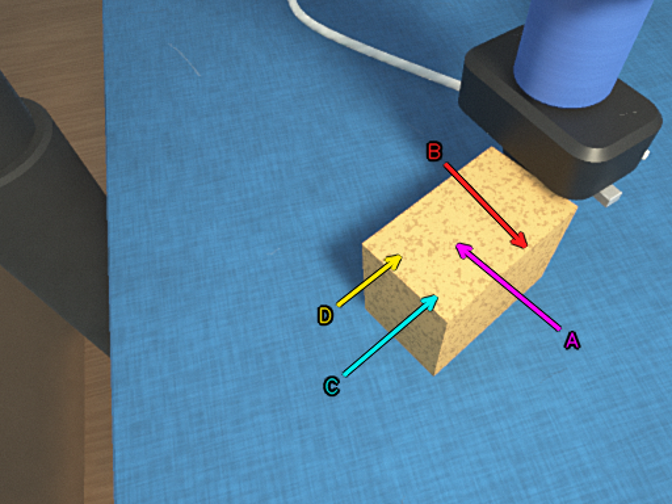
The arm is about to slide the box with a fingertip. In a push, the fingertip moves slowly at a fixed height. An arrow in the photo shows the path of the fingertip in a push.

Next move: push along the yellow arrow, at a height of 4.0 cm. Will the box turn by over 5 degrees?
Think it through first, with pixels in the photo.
The push goes from [338, 304] to [398, 257].
In the photo, it goes mostly right.
The center of mass is at [462, 262]. Projected to the push's height, it's at [464, 252].
The push's line passes above the center of mass.
Pushing right, above the center of mass, turns it clockwise.
Answer: Yes.
